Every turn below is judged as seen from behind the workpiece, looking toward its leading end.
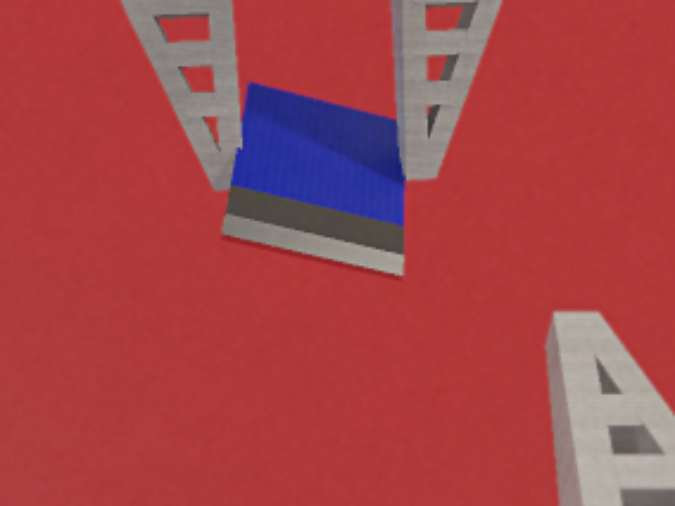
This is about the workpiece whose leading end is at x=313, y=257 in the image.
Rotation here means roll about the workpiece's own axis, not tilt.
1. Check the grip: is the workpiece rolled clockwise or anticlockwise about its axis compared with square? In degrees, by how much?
15° anticlockwise
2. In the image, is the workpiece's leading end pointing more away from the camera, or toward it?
toward
